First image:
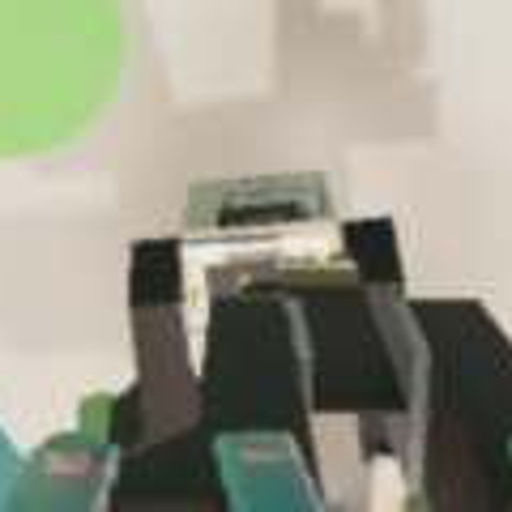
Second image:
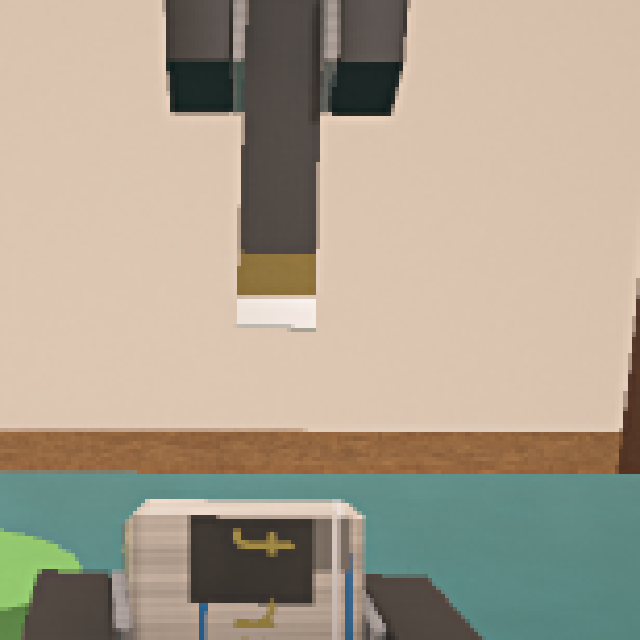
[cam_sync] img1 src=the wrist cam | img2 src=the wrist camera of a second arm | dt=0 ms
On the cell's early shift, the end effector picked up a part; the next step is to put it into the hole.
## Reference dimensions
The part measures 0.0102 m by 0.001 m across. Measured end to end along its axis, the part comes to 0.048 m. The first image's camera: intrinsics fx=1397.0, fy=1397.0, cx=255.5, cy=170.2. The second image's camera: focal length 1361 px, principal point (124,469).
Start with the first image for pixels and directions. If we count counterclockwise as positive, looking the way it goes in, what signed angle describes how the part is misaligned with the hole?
-7°

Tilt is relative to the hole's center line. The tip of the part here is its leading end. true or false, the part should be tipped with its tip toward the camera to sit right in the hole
true

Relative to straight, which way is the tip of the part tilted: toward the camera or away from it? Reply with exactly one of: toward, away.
away

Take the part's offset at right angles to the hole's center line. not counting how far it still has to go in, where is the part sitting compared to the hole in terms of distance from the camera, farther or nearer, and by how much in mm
nearer, 14 mm

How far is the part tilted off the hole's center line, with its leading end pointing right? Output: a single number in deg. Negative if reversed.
-2

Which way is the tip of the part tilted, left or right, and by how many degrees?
Left, 2 degrees
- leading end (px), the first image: (315,263)
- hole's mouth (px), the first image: (276,287)
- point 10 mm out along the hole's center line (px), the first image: (278,315)
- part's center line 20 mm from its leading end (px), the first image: (331,315)
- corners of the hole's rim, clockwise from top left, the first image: (241,285), (310,279), (311,288), (242,294)
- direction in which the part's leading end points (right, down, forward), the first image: [-0.05, -0.25, 0.97]
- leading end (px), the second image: (275,327)
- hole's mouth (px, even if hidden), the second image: (244,509)
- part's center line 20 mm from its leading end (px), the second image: (279,182)
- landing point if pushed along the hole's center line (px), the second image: (274,516)
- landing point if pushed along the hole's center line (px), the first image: (305,196)
